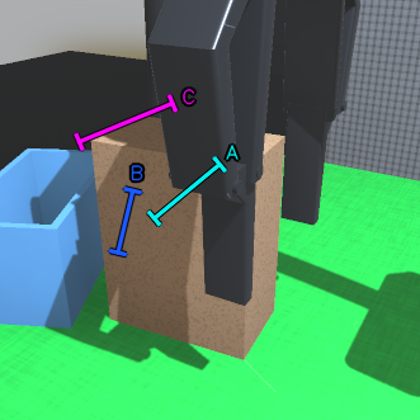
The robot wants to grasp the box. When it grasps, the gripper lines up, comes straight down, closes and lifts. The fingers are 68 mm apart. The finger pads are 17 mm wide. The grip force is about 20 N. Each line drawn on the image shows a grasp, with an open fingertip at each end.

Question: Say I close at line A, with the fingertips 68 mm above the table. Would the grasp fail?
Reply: No.
